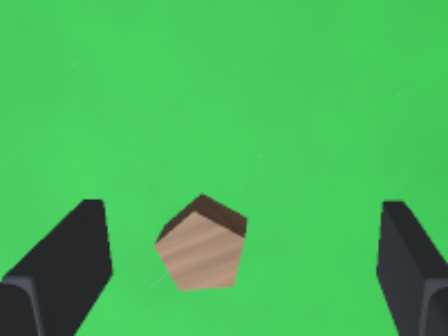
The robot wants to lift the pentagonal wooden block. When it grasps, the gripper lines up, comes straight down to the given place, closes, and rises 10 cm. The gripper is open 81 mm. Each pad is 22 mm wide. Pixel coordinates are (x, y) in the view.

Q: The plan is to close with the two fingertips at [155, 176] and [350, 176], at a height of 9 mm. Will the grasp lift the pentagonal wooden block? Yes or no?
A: No
